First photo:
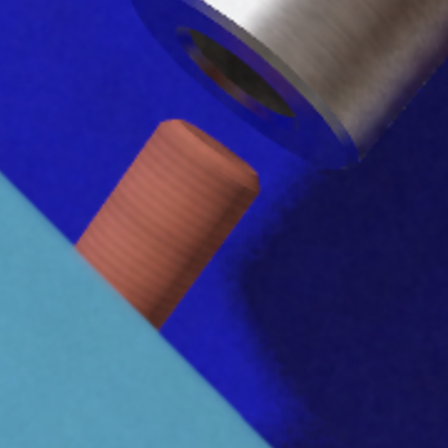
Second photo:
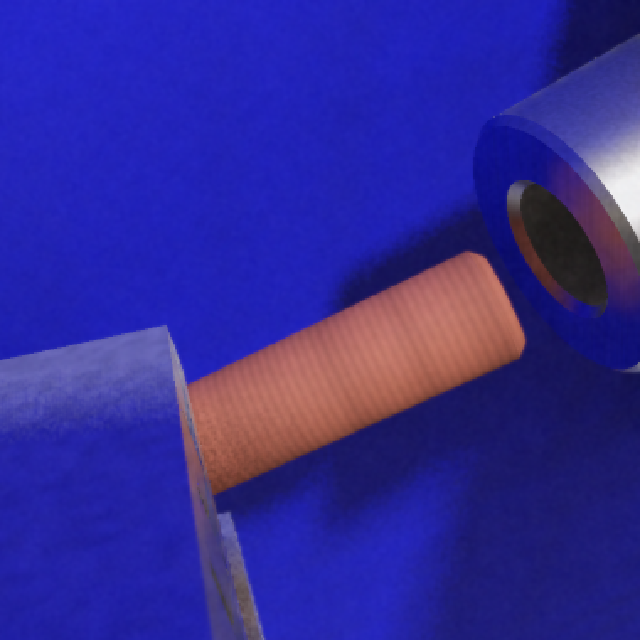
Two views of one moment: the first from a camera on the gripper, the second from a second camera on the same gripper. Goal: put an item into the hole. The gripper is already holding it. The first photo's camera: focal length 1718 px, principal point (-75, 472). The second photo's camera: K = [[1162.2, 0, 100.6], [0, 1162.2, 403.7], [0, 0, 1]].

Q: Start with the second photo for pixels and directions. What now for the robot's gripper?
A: Swing the item's rear end 5.2° toward the bottom of the picture and 15.3° to the near side, pivoting on its tip. Shift the item 0.8 mm toward the top of the picture and 1.2 mm to the near side. Then push it straight in.
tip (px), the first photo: (218, 146)
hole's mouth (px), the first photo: (236, 79)
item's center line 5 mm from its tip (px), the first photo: (158, 229)
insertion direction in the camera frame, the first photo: [0.64, -0.77, -0.07]
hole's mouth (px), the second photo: (555, 250)
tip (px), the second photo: (504, 299)
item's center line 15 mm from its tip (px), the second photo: (234, 424)
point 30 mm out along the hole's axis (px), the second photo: (25, 555)
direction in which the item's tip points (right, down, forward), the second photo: [0.87, -0.42, -0.26]
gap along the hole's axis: 3.0 mm
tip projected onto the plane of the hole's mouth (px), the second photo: (555, 269)
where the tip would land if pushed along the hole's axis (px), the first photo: (257, 99)
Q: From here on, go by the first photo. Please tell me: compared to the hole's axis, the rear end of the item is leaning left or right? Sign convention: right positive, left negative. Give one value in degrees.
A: 4.4
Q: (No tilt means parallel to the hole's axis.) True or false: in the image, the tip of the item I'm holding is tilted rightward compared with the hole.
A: False
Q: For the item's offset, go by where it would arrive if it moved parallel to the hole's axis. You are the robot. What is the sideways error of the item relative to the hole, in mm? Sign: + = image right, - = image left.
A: +1.4 mm
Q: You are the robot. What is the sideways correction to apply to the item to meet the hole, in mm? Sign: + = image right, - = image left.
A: -1.4 mm
